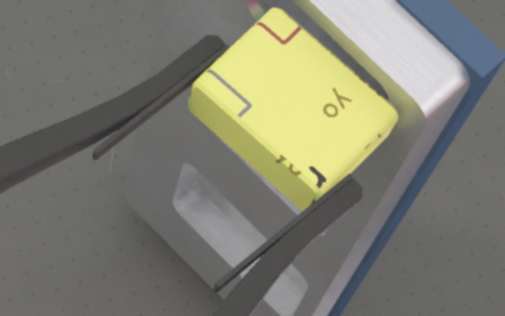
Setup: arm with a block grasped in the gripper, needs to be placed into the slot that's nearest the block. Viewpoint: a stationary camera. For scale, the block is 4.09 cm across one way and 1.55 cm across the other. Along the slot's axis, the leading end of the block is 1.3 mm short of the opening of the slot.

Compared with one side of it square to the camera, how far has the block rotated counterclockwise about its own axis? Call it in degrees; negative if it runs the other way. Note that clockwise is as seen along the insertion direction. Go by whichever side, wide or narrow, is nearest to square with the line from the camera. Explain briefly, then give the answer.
Across its leading end, its midline runs from (272, 19) to (392, 122)
Square to the camera, that would run from (276, 13) to (388, 127)
So it's rolled about 10° counterclockwise
So: 10
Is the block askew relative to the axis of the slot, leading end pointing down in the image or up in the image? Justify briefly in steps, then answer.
Leading end at (332, 70)
20 mm back along its center line: (277, 123)
If it were straight, that would be at (273, 120)
The difference has a component of 4.5 px down in the image
At about 4.14 px/mm, that's 4.5 / 4.14 = 1.1 mm
Its tail end leans asin(1.1 / 20) = 3° that way, so its leading end points up in the image
So: Up
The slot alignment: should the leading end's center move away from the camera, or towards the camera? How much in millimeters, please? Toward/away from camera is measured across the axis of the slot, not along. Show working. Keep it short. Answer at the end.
Leading end at (332, 70), slot at (316, 51)
Gap along the axis ≈ 1.3 mm
Pushed straight in, it lands at (335, 67)
Its miss has a component of 4.2 px towards the camera
Scale that way ≈ 1.84 px/mm
Offset = 4.2 / 1.84 = 2.3 mm
So: 2.3 mm away
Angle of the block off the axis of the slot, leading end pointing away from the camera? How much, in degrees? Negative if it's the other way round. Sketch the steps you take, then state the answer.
If it were straight, the block would be seen about 64° from end-on
It's seen about 63° from end-on
Its tail end leans 64 - 63 = 1° towards the camera, so its leading end points away from the camera
So: 1
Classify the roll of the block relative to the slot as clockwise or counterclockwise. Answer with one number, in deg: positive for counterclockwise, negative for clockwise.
-1
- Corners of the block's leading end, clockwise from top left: (277, 5), (399, 111), (385, 134), (267, 31)
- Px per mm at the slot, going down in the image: 4.1
